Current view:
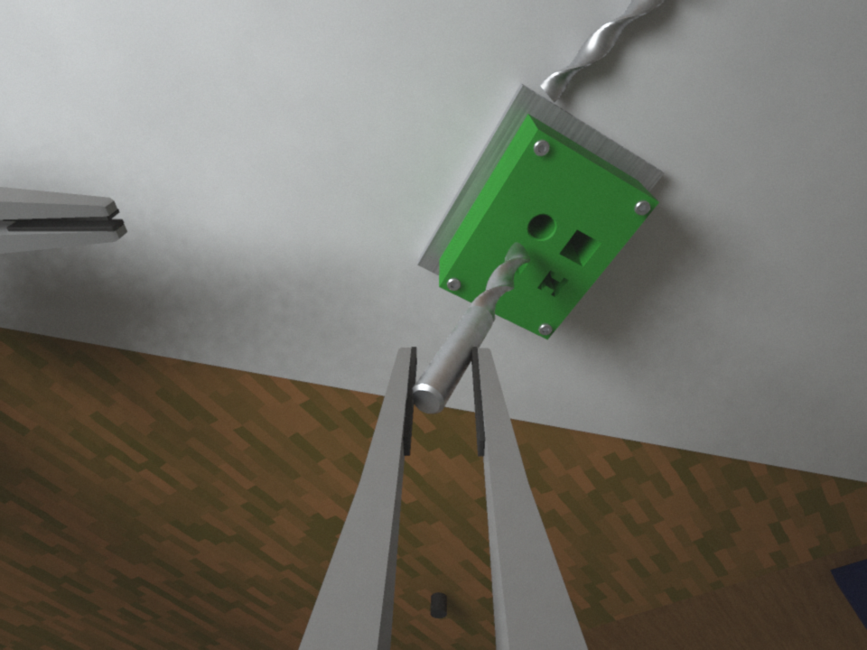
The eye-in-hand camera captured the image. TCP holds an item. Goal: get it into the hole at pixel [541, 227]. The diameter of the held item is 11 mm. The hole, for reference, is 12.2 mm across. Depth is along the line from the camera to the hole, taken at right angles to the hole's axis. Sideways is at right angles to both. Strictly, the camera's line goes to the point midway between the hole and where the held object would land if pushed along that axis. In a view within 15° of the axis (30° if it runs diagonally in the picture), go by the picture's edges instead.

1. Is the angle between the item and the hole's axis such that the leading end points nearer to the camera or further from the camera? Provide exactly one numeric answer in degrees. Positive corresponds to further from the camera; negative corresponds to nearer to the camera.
9
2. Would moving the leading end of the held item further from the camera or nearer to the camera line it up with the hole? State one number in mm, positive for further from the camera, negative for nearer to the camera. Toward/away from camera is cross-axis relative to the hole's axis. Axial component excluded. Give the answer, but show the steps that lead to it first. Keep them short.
Leading end at (521,252), hole at (541,227)
Gap along the axis ≈ 6.8 mm
Pushed straight in, it lands at (519,245)
Its miss has a component of 9.8 px further from the camera
Scale that way ≈ 1.94 px/mm
Offset = 9.8 / 1.94 = 5.1 mm
=> -5.1
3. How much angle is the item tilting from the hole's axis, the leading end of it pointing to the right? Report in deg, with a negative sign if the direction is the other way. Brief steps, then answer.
Leading end at (521,252)
50 mm back along its center line: (489,302)
If it were straight, that would be at (537,308)
The difference has a component of 43.4 px to the left
At about 2.62 px/mm, that's 43.4 / 2.62 = 16.6 mm
Its back end leans asin(16.6 / 50) = 19° that way, so its leading end points to the right
=> 19
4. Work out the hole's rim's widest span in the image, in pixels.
27 px
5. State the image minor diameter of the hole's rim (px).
24 px
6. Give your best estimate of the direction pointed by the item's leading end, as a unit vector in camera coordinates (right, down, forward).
[0.38, -0.50, 0.78]
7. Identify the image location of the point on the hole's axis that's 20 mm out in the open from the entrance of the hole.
(548,245)
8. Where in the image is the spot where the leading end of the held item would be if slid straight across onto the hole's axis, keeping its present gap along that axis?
(544,233)
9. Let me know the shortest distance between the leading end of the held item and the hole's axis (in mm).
13.2 mm
